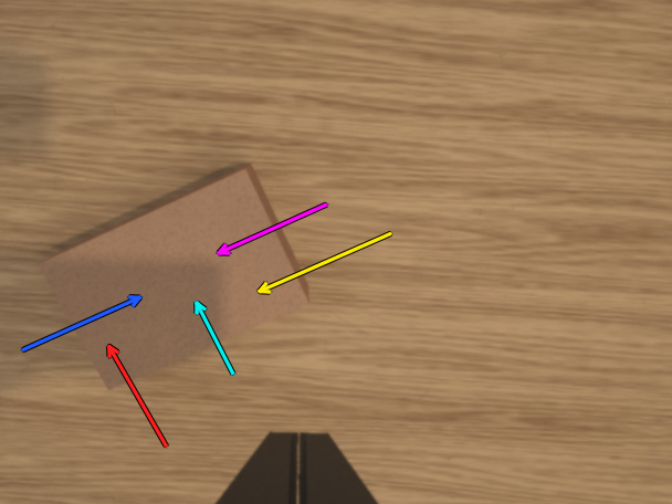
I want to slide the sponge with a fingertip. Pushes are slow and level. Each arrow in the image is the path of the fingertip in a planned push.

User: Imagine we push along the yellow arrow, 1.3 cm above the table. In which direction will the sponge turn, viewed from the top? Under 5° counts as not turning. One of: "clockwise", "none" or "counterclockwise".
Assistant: clockwise

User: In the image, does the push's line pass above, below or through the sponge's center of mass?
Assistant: Below it

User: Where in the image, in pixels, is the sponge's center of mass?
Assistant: [180, 275]

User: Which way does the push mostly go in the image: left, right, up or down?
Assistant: left

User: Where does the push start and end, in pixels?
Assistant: From [390, 233] to [259, 291]
